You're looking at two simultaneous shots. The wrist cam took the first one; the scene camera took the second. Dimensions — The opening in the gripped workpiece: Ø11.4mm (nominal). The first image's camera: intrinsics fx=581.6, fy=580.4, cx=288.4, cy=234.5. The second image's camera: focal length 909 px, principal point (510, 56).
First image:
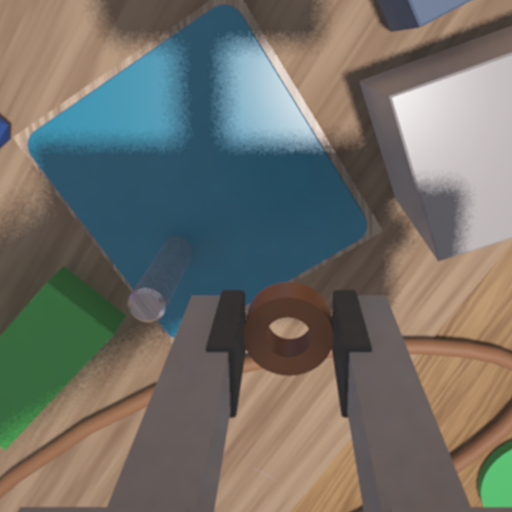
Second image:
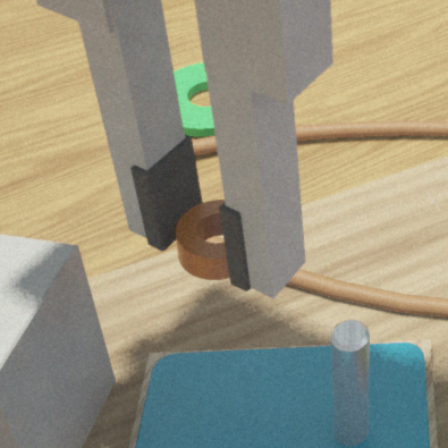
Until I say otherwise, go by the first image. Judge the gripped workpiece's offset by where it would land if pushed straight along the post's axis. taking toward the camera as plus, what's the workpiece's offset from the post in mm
+14.9 mm
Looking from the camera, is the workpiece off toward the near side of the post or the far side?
Near side
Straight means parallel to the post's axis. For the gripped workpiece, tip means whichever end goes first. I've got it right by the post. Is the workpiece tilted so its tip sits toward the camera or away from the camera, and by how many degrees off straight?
Tip toward the camera, 3.4°
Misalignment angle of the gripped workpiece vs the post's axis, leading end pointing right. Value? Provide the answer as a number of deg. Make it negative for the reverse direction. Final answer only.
0.7
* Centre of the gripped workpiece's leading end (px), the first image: (289, 319)
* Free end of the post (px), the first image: (145, 306)
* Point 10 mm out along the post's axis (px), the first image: (137, 322)
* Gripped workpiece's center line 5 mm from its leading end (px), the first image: (288, 329)
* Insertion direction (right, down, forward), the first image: [0.01, -0.31, 0.95]
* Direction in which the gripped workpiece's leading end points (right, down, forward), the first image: [0.03, -0.36, 0.93]
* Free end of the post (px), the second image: (350, 332)
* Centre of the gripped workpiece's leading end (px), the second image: (219, 250)
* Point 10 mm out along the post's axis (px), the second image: (349, 310)
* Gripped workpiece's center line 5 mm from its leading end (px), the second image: (219, 238)
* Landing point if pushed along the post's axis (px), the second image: (224, 282)
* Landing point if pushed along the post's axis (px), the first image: (289, 298)
